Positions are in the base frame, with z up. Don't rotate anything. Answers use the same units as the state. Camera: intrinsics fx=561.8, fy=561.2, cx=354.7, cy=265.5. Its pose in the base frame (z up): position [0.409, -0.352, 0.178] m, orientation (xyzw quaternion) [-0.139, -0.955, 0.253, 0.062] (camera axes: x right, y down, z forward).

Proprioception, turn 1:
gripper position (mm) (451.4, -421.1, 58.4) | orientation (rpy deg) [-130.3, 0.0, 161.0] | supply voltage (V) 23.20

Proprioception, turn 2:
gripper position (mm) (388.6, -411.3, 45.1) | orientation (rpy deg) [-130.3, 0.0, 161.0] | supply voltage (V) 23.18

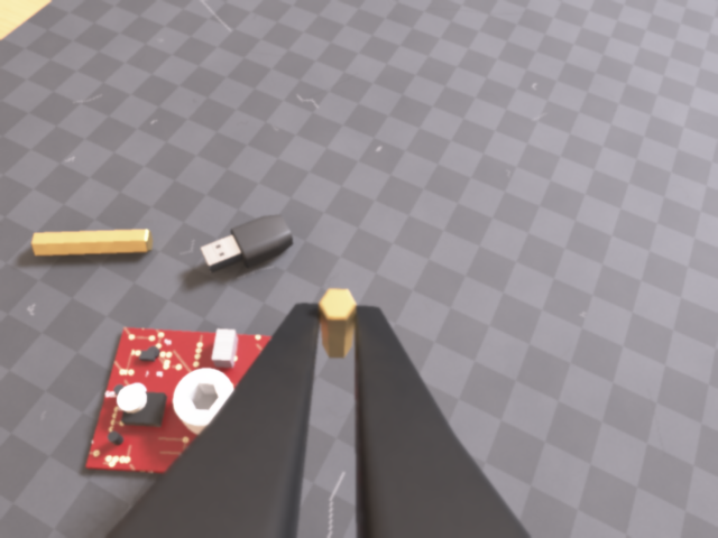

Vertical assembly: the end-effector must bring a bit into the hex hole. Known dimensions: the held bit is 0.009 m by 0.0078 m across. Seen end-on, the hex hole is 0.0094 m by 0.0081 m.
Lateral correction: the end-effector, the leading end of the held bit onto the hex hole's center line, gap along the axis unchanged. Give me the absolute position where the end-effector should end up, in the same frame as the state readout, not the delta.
(430.3, -408.4, 45.1)
